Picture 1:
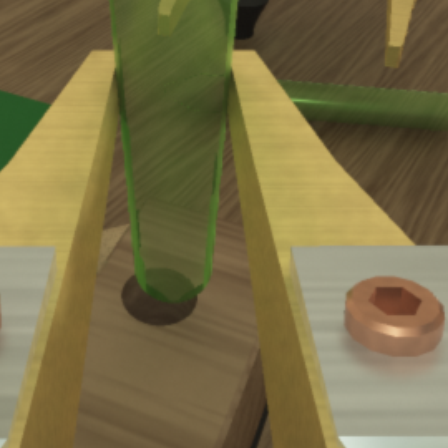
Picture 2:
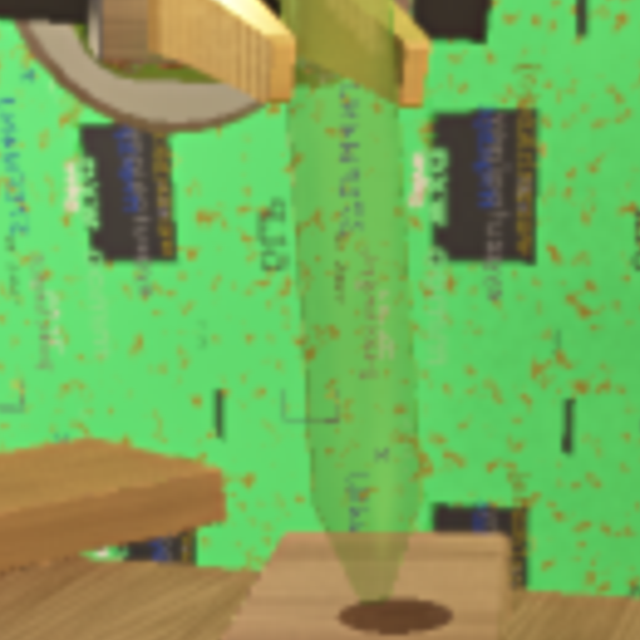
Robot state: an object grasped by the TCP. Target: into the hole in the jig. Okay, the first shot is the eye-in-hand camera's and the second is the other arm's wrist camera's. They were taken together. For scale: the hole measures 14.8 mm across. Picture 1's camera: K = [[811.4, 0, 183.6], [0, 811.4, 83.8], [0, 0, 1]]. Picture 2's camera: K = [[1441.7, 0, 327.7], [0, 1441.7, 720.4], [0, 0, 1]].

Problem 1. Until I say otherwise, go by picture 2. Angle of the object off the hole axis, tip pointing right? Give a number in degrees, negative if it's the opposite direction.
+3
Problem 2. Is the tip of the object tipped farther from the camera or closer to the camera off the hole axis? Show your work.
If it were straight, the object would be seen about 73° from end-on
It's seen about 93° from end-on
Its tail end leans 93 - 73 = 20° farther from the camera, so its tip points closer to the camera
Final answer: Closer
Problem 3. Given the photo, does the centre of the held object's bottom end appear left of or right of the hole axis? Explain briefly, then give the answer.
Tip at (374, 601), hole at (395, 615)
Gap along the axis ≈ 1.9 mm
Pushed straight in, it lands at (374, 616)
Its miss has a component of 21.4 px left
Scale that way ≈ 7.87 px/mm
Offset = 21.4 / 7.87 = 2.7 mm
Final answer: Left
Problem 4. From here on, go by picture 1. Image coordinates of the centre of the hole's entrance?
(159, 295)
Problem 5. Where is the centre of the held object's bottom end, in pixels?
(173, 292)
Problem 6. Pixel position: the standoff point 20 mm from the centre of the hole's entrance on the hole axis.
(164, 219)
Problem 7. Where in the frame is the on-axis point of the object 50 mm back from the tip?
(173, 158)
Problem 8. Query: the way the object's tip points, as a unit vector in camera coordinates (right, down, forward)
[-0.01, 0.59, 0.81]
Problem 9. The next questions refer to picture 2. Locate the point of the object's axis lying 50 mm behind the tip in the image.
(348, 204)
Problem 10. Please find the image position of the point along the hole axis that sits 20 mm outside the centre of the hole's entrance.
(394, 459)
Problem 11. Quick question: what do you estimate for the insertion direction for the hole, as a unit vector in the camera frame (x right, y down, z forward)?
[0.03, 0.93, 0.38]
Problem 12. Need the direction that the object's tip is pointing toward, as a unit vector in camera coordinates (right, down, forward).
[0.06, 1.00, 0.03]
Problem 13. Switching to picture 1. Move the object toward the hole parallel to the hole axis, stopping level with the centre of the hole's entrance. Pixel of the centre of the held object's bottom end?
(172, 299)
